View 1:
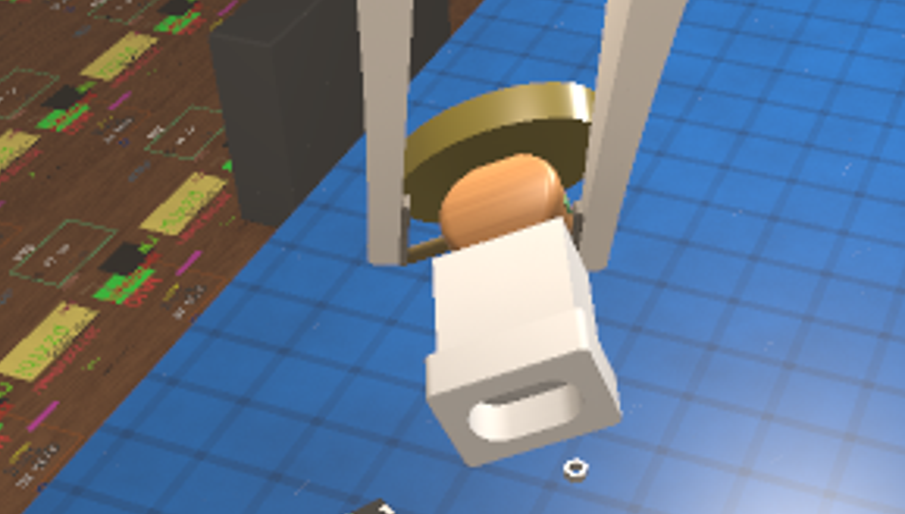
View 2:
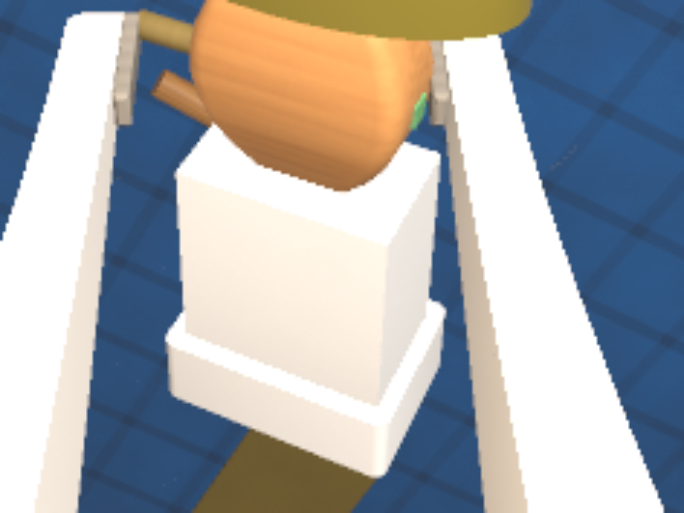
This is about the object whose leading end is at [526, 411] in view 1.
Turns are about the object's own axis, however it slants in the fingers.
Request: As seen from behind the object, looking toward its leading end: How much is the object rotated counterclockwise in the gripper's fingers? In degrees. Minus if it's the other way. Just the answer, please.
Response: -26
